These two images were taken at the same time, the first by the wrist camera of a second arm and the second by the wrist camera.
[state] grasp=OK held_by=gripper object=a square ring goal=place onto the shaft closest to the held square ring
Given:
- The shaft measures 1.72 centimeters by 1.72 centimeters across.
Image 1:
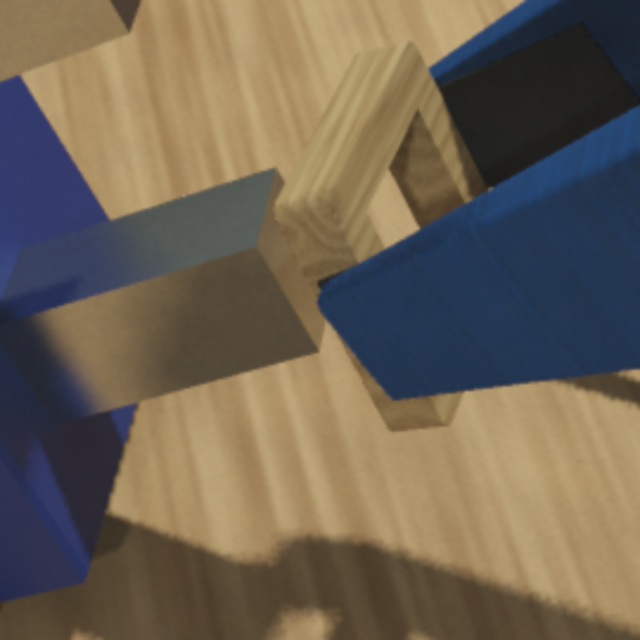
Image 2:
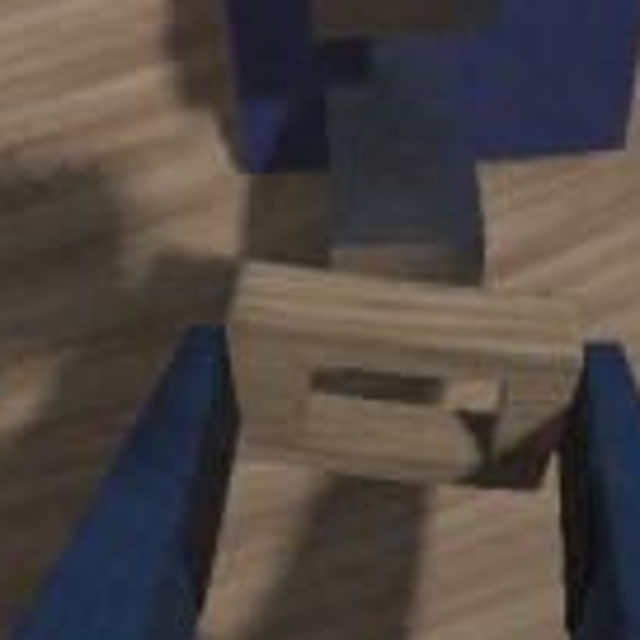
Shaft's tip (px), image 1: [297, 258]
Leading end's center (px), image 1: [373, 239]
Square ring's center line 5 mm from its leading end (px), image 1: [410, 232]
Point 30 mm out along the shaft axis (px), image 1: [528, 189]
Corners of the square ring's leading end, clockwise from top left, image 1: [356, 47], [466, 264], [390, 438], [268, 210]
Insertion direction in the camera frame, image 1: [-0.79, 0.31, 0.53]
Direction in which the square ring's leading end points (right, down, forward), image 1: [-0.73, 0.19, 0.66]
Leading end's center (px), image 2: [406, 361]
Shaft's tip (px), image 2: [408, 286]
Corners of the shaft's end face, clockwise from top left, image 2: [329, 248], [486, 239], [479, 320], [336, 328]
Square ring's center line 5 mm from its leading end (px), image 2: [399, 399]
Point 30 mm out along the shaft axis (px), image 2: [424, 518]
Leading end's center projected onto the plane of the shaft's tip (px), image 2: [401, 287]
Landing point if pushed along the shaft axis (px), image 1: [296, 261]
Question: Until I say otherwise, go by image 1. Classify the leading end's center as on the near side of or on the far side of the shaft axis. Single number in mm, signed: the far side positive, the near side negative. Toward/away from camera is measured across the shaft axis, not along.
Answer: -0.7
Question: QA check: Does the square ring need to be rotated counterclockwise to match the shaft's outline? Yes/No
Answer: Yes
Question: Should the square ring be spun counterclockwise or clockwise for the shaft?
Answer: Counterclockwise
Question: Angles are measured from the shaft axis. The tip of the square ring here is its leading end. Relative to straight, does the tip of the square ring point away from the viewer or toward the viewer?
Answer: away
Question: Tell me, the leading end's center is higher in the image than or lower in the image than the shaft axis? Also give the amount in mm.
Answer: Lower, 0.4 mm
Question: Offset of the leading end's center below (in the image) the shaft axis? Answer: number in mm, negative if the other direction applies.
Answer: +0.4
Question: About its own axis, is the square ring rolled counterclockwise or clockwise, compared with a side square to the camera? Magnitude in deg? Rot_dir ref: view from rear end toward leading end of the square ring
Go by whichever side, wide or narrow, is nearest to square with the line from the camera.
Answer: Counterclockwise, 33°
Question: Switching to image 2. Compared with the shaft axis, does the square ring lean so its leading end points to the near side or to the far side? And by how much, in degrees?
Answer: Near side, 1°
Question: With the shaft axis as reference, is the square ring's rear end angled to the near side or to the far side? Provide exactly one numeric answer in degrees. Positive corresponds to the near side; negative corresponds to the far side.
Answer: -1
